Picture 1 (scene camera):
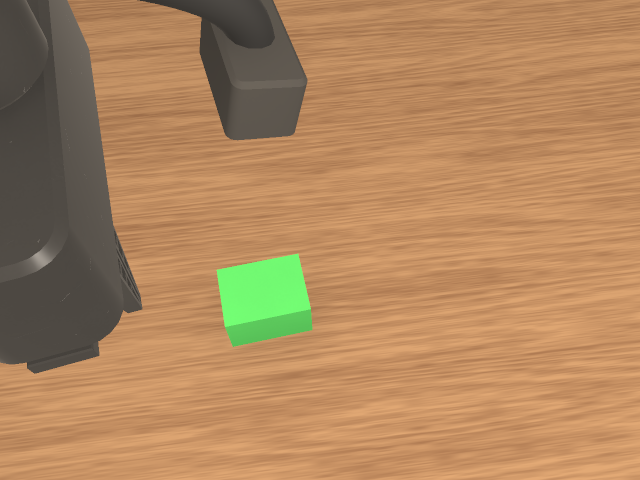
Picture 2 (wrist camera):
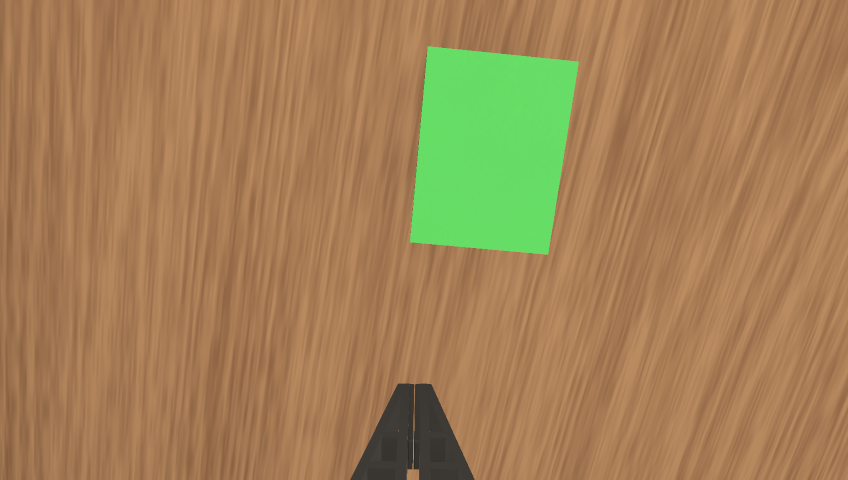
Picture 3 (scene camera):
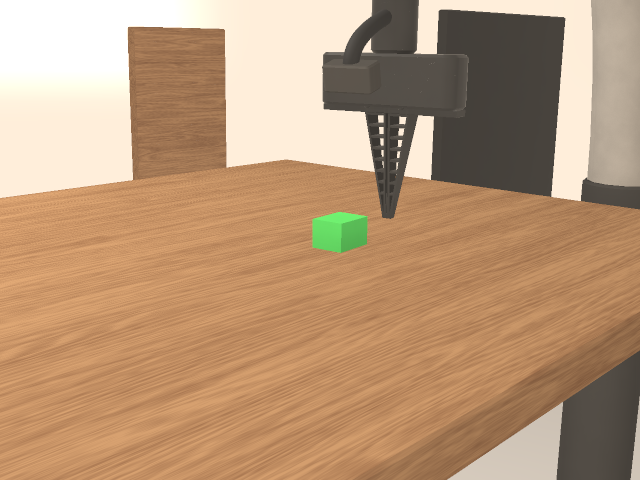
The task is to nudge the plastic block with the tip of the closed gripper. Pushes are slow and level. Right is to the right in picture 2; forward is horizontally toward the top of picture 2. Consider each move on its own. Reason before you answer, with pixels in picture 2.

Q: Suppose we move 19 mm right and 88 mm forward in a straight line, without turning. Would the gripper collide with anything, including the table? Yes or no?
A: Path of the gripper's tip: [414, 396] to [502, 25]
Height above the table: 17 mm to 17 mm
After 39 mm, a finger hits the plastic block at [477, 247].
Answer: Yes

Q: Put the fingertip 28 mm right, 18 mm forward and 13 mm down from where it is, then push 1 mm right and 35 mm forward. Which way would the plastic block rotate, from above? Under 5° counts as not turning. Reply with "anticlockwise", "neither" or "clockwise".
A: Center of mass: [483, 151]
Path: [516, 310] to [526, 181]
Looking along the push, its line passes 12 mm right of the center of mass.
Pushing on the right turns it counterclockwise.
Answer: anticlockwise

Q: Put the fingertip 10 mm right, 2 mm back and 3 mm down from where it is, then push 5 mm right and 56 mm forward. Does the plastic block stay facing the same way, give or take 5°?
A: Center of mass: [483, 151]
Path: [454, 396] to [480, 181]
The line of the push goes through the center of mass.
That leaves almost no lever to turn it.
Answer: Yes.

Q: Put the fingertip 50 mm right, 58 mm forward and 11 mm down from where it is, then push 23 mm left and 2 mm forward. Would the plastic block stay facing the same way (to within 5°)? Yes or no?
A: Center of mass: [483, 151]
Path: [614, 163] to [522, 154]
The line of the push goes through the center of mass.
That leaves almost no lever to turn it.
Answer: Yes

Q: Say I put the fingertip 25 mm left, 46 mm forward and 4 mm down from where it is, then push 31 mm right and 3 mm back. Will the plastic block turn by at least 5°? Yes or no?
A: Center of mass: [483, 151]
Path: [311, 218] to [440, 230]
Looking along the push, its line passes 20 mm right of the center of mass.
Pushing on the right turns it counterclockwise.
Answer: Yes
